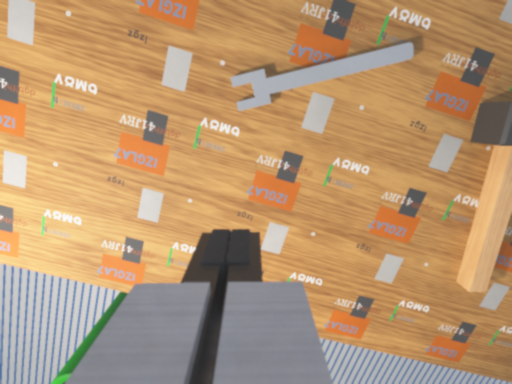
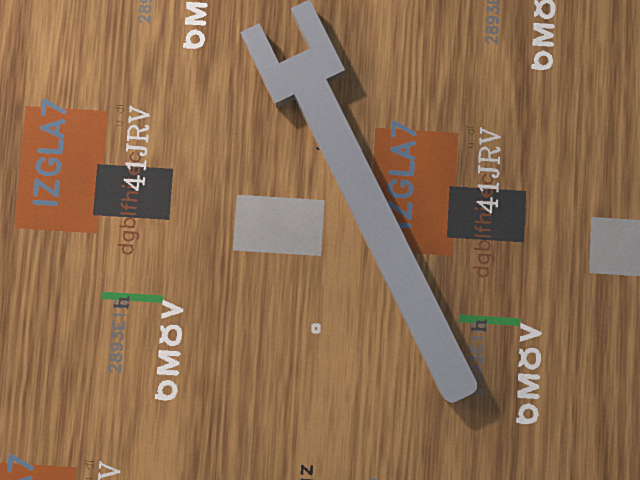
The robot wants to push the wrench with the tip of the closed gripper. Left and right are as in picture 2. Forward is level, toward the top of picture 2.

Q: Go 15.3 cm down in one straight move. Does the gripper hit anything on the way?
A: No
